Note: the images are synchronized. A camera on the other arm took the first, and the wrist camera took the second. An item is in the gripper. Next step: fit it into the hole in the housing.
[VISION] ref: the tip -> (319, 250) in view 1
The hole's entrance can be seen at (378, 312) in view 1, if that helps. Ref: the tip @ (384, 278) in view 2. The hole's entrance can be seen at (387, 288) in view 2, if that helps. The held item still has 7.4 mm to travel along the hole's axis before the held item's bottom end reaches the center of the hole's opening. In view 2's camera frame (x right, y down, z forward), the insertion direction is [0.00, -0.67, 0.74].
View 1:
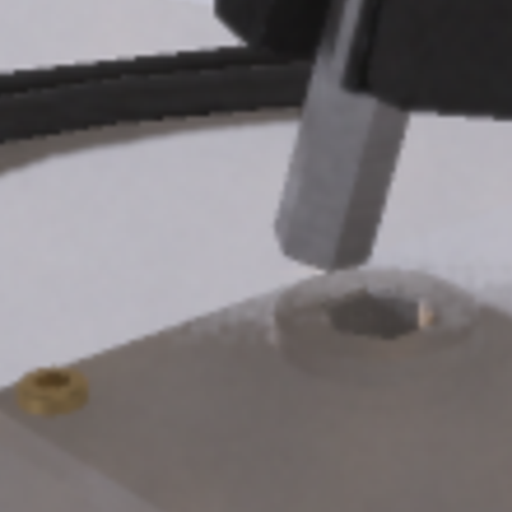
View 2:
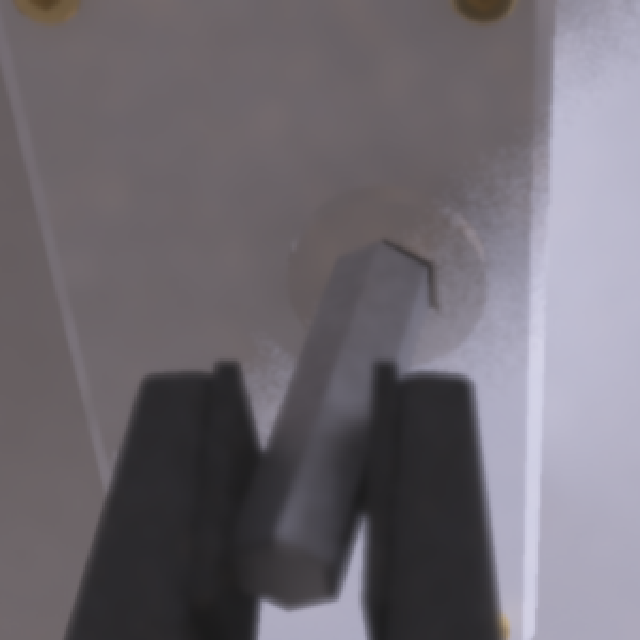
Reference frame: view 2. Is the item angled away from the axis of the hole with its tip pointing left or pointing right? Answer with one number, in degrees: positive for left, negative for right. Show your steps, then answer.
Tip at (384, 278)
30 mm back along its center line: (283, 575)
If it were straight, that would be at (359, 539)
The difference has a component of 74.3 px left
At about 15.45 px/mm, that's 74.3 / 15.45 = 4.8 mm
Its tail end leans asin(4.8 / 30) = 9° that way, so its tip points right
Answer: -9
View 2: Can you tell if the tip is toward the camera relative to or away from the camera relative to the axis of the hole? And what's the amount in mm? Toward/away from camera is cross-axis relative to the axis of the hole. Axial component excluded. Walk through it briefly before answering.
View 2: tip at (384, 278), hole at (387, 288)
View 1: tip at (319, 250), hole at (378, 312)
Let g be the gap along the axis, d the offset away from view 2's camera, and s the offset to the right in view 2
s ≈ -0.3 mm
In view 2 it looks -0.8 mm out along the axis: 0.56 g + 0.83 d = -0.8
In view 1 it looks 5.0 mm out along the axis: 0.89 g + 0.26 d + 0.37 s = 5.0
Solving: g = 7.5 mm, d = -6.0 mm
Answer: 6.0 mm toward
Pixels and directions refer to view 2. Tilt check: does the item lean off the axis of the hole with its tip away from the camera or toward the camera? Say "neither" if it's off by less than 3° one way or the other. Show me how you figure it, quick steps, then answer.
If it were straight, the item would be seen about 34° from end-on
It's seen about 44° from end-on
Its tail end leans 44 - 34 = 10° away from the camera, so its tip points toward the camera
Answer: toward
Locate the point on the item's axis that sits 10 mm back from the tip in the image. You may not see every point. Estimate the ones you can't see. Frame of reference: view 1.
(348, 142)
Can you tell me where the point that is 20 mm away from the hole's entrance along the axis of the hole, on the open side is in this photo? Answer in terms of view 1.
(382, 91)
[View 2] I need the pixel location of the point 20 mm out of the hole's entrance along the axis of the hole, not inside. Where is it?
(373, 436)
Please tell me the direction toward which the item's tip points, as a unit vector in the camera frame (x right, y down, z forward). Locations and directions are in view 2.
[0.18, -0.76, 0.63]
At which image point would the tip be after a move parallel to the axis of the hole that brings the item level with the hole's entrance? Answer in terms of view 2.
(389, 228)
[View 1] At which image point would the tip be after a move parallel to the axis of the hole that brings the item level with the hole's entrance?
(319, 331)
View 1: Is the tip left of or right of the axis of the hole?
left
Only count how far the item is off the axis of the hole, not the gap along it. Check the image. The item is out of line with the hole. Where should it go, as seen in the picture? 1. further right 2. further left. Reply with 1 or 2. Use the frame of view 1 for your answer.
1
